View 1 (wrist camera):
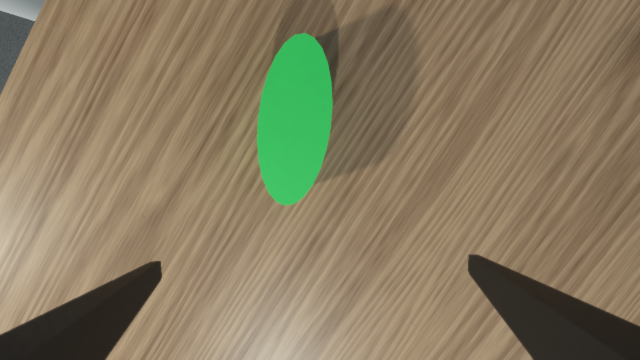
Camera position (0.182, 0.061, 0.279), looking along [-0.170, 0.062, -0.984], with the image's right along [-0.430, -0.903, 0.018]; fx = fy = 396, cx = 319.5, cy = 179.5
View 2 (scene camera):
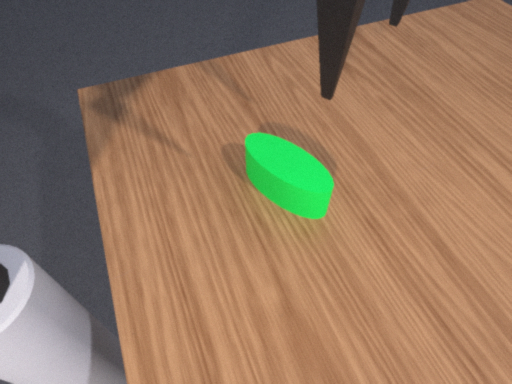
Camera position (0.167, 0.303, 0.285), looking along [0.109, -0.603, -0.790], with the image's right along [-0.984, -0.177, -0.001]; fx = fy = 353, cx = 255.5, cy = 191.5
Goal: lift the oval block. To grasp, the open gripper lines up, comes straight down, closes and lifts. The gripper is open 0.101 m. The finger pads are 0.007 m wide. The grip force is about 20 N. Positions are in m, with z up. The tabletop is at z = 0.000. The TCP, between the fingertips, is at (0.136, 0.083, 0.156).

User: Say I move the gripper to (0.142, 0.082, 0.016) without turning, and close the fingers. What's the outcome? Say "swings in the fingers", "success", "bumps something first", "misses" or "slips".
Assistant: success
